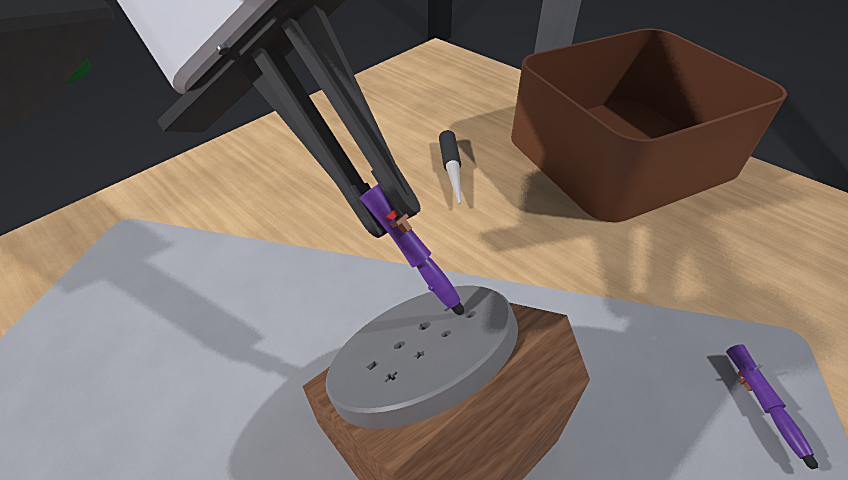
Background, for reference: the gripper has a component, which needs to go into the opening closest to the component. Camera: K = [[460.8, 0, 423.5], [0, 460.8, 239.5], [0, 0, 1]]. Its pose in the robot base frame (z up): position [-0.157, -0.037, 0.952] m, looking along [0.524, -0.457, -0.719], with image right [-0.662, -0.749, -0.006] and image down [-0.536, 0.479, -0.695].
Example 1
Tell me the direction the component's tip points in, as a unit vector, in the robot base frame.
[-0.71, -0.15, -0.69]

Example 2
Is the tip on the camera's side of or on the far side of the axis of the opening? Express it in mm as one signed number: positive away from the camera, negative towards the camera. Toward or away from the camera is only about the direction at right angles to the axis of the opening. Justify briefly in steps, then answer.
Tip at (461, 313), opening at (470, 314)
Gap along the axis ≈ 0.7 mm
Pushed straight in, it lands at (461, 314)
Its miss has a component of 3.5 px away from the camera
Scale that way ≈ 1.1 px/mm
Offset = 3.5 / 1.1 = 3.2 mm
So: +3.2

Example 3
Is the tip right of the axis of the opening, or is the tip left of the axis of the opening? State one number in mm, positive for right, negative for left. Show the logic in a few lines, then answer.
Tip at (461, 313), opening at (470, 314)
Gap along the axis ≈ 0.7 mm
Pushed straight in, it lands at (461, 314)
Its miss has a component of 7.8 px left
Scale that way ≈ 2.38 px/mm
Offset = 7.8 / 2.38 = 3.3 mm
So: -3.3

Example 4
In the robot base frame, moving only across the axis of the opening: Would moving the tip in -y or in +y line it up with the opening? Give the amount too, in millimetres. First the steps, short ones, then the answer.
Move right ≈ 3.3 mm, along [-0.41, -0.87, 0.28]
Move away from the camera ≈ -3.2 mm, along [0.71, -0.50, -0.50]
y: 3.3 × -0.87 + -3.2 × -0.5 = -1.3 mm
So: -y, 1.3 mm

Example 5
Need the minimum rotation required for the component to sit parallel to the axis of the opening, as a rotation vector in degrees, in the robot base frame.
[7, -10, -5]

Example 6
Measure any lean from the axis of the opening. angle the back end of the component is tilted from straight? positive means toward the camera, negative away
-5°
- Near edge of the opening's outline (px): (471, 317)
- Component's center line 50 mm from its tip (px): (390, 219)
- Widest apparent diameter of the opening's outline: 12 px
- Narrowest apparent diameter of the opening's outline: 6 px
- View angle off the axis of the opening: 63°
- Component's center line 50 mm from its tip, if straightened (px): (415, 207)
